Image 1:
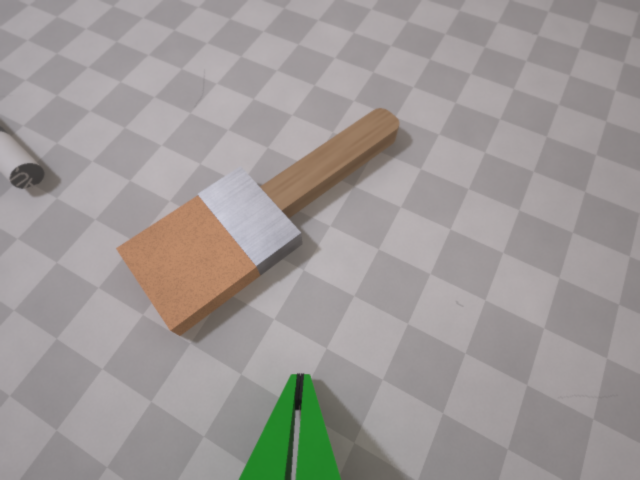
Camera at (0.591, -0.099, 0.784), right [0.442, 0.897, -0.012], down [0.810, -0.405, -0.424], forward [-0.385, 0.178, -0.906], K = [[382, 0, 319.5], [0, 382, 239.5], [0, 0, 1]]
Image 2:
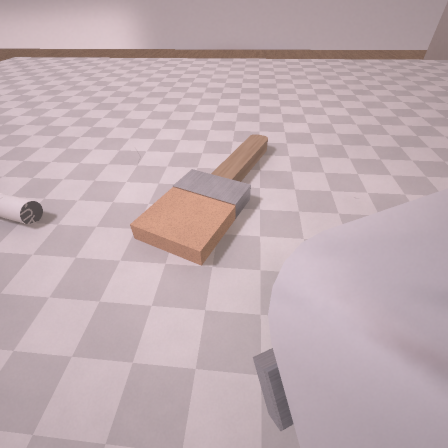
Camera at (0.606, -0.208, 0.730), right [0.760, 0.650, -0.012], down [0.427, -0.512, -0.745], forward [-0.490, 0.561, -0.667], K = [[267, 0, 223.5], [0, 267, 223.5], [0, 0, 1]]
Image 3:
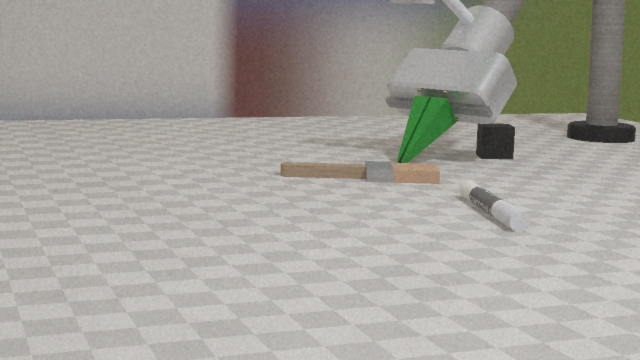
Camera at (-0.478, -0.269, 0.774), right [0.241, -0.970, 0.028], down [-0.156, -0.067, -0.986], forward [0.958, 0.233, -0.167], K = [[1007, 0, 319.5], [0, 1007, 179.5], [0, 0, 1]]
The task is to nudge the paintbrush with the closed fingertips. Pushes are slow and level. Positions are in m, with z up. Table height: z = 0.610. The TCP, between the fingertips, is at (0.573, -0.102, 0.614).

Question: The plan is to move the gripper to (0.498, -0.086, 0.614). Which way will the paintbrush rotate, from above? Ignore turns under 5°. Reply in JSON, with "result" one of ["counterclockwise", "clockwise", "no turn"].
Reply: {"result": "no turn"}

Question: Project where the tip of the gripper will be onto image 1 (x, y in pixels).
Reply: (266, 222)

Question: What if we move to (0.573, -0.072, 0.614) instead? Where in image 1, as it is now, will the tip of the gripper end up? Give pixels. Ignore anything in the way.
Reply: (362, 346)

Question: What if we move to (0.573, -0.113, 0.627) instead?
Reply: (272, 388)

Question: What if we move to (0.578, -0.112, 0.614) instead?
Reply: (283, 401)
